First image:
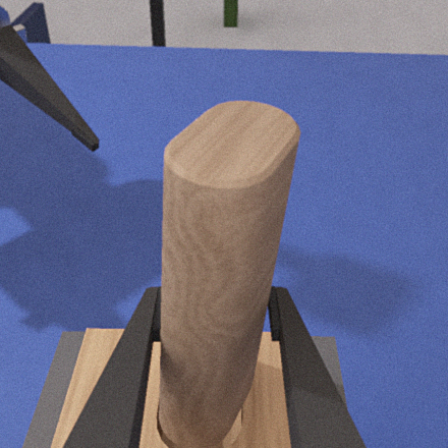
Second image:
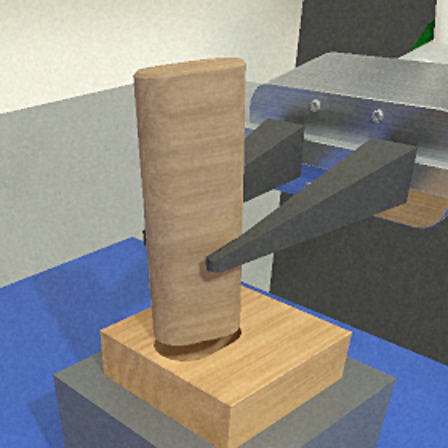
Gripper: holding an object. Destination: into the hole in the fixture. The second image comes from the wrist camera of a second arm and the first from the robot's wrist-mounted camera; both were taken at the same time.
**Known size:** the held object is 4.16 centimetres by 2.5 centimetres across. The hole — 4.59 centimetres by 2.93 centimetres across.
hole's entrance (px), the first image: (201, 394)
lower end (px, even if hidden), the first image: (207, 395)
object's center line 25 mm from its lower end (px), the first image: (213, 350)
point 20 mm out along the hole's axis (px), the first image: (200, 358)
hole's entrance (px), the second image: (198, 337)
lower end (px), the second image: (196, 331)
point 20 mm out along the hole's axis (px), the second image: (199, 297)
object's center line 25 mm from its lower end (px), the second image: (195, 279)
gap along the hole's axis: 2 mm
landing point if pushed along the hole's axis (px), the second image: (196, 334)
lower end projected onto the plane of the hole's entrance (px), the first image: (208, 398)
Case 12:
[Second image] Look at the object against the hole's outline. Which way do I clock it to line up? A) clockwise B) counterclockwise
B
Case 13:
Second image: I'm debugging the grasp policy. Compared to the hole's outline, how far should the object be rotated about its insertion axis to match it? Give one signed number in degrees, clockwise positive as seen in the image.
-24°
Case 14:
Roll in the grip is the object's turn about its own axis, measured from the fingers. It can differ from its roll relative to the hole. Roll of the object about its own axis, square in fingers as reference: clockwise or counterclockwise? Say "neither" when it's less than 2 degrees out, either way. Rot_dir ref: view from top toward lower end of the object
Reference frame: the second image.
clockwise
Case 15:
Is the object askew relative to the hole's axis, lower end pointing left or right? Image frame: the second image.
right
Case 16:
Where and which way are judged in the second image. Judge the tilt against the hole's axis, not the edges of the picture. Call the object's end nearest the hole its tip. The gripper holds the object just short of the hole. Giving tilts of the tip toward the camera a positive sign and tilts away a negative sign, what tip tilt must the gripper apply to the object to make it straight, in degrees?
-3°
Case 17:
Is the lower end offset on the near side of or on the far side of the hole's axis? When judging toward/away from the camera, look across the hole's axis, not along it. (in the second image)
far side
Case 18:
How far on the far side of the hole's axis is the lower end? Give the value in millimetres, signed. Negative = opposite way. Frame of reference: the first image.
-2
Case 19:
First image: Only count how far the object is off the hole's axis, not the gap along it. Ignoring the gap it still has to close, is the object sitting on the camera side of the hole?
Yes
